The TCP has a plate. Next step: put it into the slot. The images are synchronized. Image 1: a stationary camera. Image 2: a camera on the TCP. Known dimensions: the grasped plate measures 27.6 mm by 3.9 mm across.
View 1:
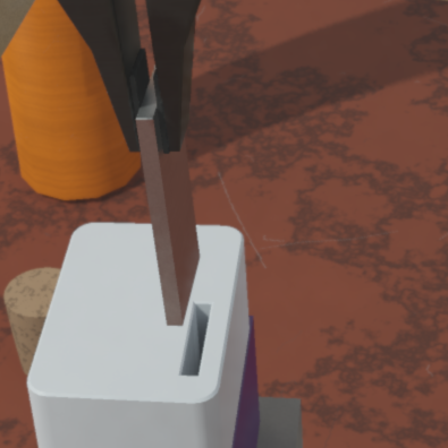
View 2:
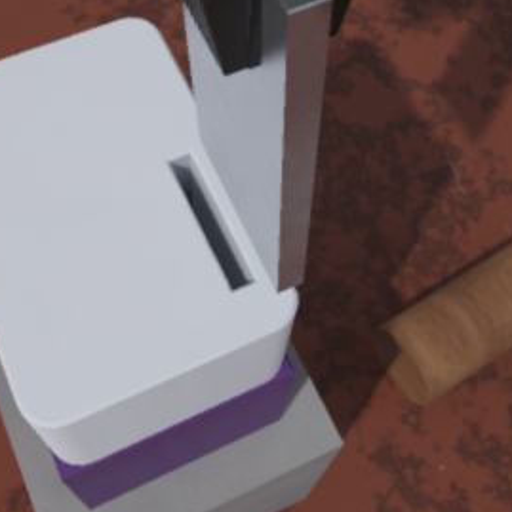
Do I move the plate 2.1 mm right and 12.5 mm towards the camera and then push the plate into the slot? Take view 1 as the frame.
Not yet. That move goes the wrong way. Swing the plate's upper end 2° right and 3° towards the camera, pivoting on its lower end. Move the plate 2.1 mm right and 12.5 mm away from the camera. Then slide it straight in.
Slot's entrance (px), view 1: (196, 337)
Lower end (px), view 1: (184, 290)
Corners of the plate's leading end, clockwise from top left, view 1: (185, 257), (200, 257), (183, 326), (166, 326)
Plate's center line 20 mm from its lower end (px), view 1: (174, 224)
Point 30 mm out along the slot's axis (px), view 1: (188, 248)
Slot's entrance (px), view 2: (210, 217)
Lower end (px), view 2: (248, 208)
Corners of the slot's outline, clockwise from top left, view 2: (167, 159), (190, 151), (256, 279), (232, 290)
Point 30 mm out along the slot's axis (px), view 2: (210, 129)
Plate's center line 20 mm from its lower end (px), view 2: (246, 134)
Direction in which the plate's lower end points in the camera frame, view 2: [0.02, 0.46, 0.89]
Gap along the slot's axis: 26.7 mm
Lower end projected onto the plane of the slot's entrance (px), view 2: (242, 277)
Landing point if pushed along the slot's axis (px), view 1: (191, 370)

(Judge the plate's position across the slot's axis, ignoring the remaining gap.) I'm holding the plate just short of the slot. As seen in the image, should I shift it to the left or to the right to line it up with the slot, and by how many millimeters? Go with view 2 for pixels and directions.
To the left, 6.1 mm

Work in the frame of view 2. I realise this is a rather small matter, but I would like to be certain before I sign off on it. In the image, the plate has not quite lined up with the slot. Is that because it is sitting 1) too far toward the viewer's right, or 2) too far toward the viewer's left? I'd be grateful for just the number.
1
